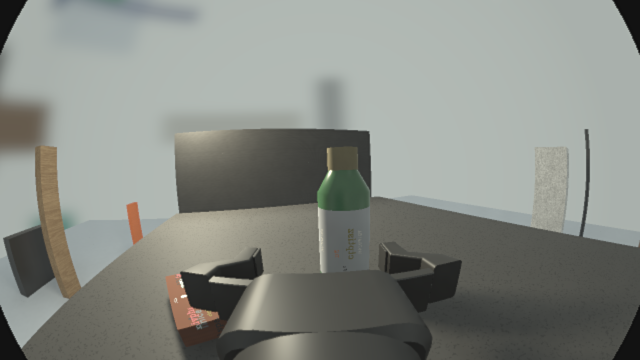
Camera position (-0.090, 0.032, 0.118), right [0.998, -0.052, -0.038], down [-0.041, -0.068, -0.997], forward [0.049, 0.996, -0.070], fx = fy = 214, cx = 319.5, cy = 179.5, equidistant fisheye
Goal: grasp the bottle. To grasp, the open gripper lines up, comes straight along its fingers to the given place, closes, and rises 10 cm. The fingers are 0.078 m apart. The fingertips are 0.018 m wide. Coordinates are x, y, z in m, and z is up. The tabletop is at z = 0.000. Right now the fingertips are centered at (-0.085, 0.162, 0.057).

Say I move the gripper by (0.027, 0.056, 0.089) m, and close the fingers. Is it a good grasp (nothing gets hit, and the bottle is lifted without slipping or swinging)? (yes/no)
no
